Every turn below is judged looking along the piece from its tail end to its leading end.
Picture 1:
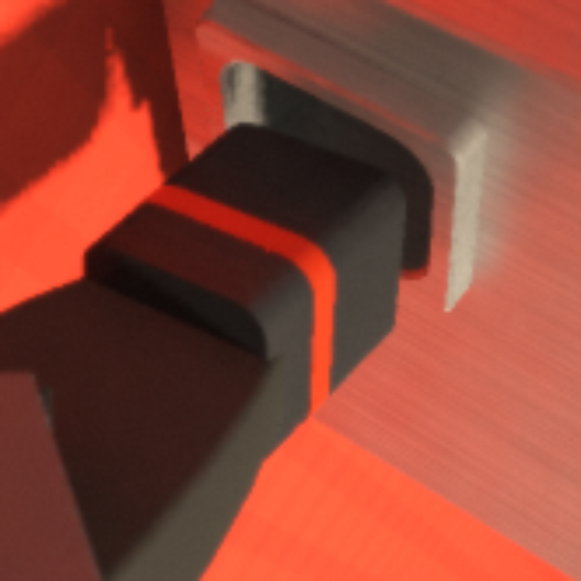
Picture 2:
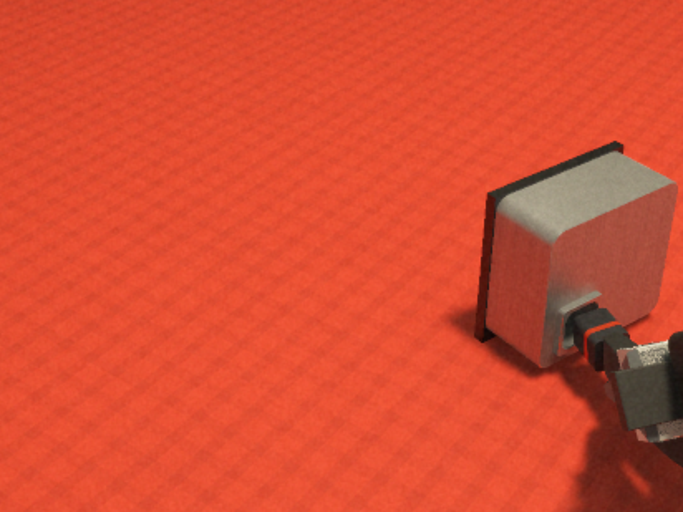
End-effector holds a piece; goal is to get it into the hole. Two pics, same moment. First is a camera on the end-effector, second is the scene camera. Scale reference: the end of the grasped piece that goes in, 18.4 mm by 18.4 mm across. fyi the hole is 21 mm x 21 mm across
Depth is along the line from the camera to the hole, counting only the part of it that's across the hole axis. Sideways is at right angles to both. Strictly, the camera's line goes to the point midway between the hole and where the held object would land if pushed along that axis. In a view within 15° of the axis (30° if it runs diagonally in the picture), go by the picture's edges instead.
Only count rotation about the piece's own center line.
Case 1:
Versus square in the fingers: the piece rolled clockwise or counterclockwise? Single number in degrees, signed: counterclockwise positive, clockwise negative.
8.3

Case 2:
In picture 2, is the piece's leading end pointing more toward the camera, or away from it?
away

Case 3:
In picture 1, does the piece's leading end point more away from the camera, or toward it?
away

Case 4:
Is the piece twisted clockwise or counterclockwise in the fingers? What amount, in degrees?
counterclockwise, 8.3 degrees
